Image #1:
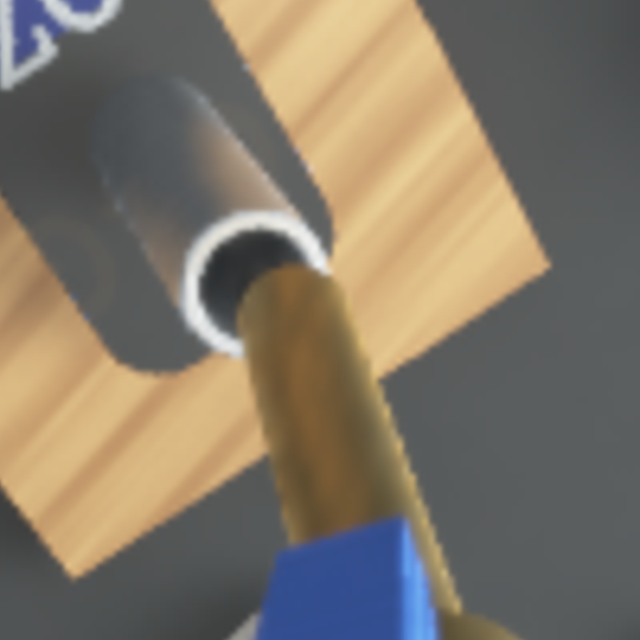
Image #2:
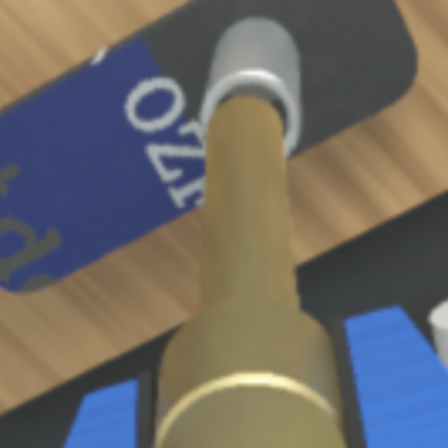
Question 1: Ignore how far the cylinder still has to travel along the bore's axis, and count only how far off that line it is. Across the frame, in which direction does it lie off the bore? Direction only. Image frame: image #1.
right
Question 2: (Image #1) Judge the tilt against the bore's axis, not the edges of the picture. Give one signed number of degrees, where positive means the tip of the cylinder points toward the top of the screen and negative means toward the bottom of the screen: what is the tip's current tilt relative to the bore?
2
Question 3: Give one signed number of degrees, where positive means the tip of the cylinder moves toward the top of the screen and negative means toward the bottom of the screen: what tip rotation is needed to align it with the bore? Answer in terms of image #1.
-2
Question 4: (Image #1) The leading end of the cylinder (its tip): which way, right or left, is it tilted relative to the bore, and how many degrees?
Right, 8°
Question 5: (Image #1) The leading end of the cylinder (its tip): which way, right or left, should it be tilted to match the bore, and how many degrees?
Left, 8°
